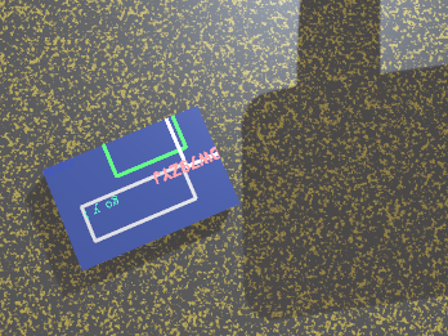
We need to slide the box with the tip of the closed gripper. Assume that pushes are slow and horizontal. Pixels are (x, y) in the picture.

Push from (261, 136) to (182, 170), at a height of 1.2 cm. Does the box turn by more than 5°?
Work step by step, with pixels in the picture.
In the picture, it goes mostly left.
The center of mass is at (140, 187).
The push's line passes through the center of mass.
Pushing left, through the center of mass, slides it with almost no turn.
Answer: No
